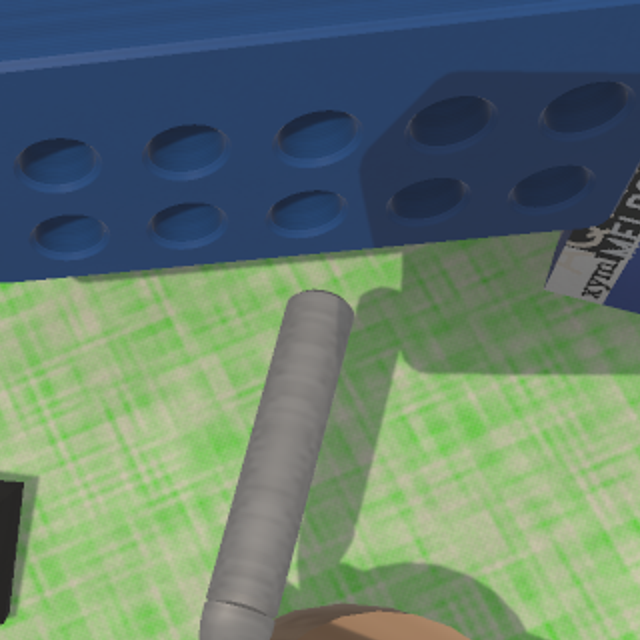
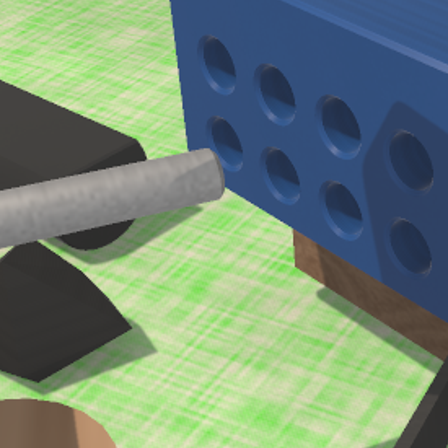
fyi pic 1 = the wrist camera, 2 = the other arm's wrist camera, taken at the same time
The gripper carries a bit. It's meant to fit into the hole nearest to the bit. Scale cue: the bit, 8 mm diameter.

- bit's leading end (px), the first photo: (321, 304)
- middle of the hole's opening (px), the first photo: (317, 140)
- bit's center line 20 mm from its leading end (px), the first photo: (281, 456)
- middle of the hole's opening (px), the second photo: (337, 127)
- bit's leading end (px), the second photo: (218, 172)
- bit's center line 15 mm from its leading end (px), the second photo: (120, 193)
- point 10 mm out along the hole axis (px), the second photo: (290, 149)
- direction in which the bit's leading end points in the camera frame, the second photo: [0.91, -0.24, 0.35]
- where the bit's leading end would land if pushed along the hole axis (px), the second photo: (329, 122)
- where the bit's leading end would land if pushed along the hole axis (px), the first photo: (302, 140)

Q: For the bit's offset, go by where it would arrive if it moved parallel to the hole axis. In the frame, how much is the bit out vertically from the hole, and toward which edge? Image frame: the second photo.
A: 1.3 mm, toward the top edge

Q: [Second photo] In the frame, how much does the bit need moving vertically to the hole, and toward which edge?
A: 1.3 mm, toward the bottom edge

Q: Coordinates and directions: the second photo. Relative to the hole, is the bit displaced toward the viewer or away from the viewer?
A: Away from the viewer

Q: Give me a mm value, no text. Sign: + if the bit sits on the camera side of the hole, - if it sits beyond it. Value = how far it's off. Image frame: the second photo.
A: -1.4

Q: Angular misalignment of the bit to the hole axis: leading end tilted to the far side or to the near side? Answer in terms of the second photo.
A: near side

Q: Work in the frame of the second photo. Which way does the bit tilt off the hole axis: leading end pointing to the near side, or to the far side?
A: near side

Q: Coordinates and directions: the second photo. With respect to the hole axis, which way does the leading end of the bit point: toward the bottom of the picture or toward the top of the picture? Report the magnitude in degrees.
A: 12° down

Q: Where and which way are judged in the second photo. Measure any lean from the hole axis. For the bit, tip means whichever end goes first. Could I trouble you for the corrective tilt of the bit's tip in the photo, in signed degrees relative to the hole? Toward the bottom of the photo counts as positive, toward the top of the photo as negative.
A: -12°

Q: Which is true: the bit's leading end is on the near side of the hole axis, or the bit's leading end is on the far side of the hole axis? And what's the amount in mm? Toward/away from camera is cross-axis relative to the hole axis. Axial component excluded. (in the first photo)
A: 0.5 mm to the near side

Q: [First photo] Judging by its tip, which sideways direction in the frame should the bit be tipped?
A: Left

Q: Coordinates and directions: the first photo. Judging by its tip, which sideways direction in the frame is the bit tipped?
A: Right
